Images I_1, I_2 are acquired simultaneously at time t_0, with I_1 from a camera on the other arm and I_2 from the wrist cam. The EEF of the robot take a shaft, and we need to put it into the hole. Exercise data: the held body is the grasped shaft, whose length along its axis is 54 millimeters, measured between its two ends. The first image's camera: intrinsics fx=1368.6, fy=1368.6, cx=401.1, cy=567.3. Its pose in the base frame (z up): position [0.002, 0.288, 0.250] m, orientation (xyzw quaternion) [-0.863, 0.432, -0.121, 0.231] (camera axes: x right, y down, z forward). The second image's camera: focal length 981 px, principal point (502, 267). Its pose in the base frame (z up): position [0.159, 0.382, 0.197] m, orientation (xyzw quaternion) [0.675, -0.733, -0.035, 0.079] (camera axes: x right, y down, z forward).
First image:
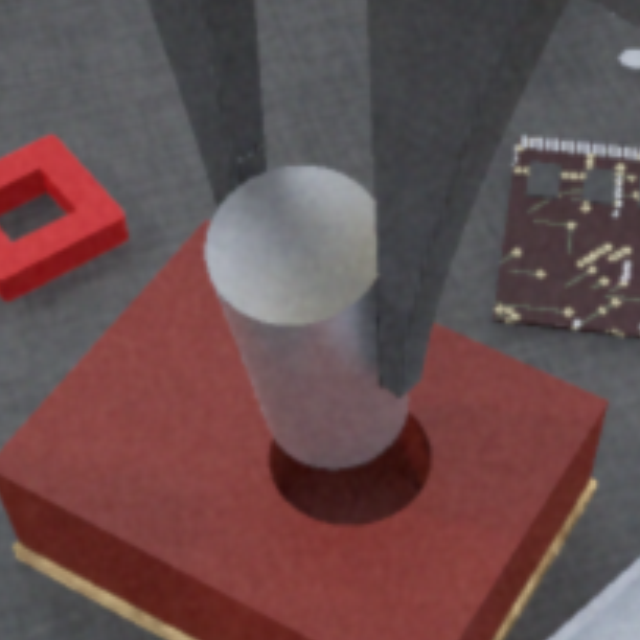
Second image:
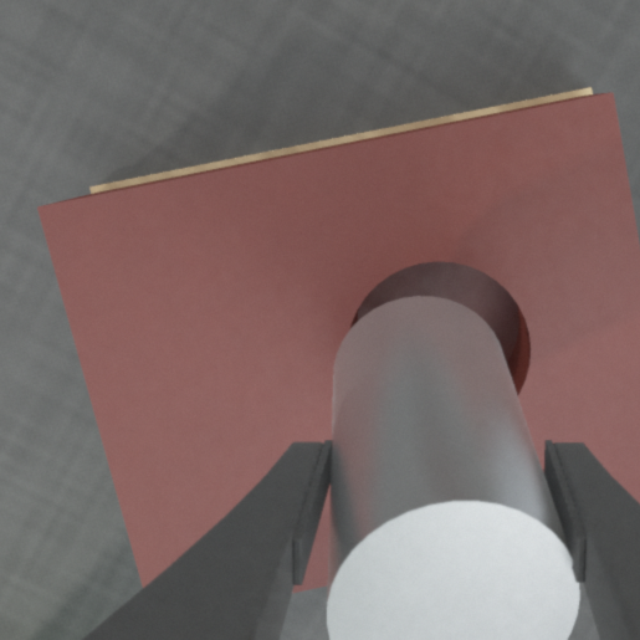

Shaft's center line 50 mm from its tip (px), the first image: (299, 257)
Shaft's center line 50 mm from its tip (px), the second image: (451, 585)
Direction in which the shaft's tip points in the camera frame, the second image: [-0.15, -0.36, 0.92]
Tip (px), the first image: (336, 401)
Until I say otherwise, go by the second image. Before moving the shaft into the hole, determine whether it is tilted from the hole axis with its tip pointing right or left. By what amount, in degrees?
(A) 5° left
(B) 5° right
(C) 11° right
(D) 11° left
A
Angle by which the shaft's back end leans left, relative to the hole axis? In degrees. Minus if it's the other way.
-5
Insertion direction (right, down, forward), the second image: [-0.07, -0.16, 0.99]
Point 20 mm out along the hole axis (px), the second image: (440, 384)
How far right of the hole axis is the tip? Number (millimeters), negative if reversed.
-3.1
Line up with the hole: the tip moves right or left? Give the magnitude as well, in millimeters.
Right, 3.1 mm
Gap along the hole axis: 14.7 mm
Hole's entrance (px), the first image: (350, 456)
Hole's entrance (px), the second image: (439, 352)
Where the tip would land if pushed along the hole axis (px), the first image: (338, 447)
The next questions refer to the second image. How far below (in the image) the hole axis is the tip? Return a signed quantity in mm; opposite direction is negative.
-0.1
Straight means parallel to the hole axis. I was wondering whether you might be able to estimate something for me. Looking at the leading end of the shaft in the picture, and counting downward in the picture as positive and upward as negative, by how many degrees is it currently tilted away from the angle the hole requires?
-12°
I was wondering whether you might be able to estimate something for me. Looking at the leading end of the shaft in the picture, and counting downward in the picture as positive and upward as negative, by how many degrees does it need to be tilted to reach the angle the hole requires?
+12°
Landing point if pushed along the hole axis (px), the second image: (421, 352)
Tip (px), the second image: (420, 375)
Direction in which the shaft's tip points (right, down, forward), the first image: [0.07, 0.31, 0.95]
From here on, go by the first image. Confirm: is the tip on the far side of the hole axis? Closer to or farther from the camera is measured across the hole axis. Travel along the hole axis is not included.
Yes
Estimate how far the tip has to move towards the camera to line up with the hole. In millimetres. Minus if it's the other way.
2.2
